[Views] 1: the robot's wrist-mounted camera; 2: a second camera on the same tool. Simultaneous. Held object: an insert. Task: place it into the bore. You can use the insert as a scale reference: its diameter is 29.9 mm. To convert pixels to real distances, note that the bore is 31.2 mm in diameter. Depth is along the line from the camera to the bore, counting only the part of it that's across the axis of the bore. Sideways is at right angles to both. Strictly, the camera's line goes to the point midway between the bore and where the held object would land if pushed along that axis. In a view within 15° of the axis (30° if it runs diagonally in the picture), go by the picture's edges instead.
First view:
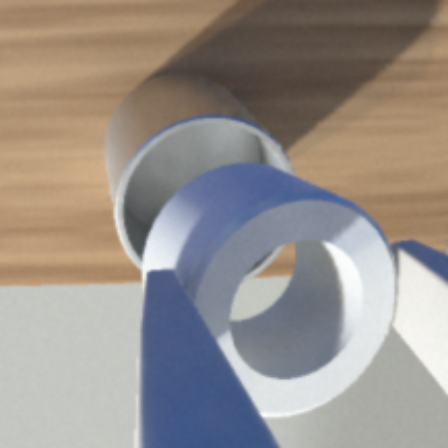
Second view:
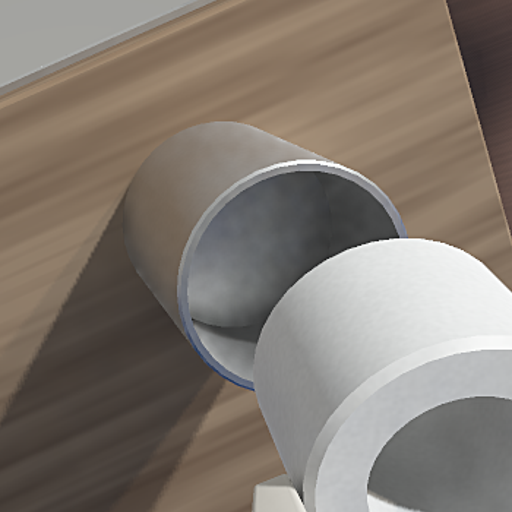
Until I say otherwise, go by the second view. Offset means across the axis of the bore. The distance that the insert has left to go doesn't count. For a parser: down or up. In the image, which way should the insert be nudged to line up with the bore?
up

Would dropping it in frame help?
No

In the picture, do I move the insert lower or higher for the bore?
Move it higher in the picture.

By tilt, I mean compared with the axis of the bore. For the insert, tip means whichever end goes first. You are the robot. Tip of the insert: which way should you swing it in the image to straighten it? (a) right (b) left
b

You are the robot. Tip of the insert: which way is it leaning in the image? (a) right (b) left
a

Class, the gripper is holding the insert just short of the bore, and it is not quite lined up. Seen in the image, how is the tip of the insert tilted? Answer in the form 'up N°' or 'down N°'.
up 10°

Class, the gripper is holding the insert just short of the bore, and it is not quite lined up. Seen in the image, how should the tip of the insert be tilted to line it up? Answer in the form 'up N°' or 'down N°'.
down 10°
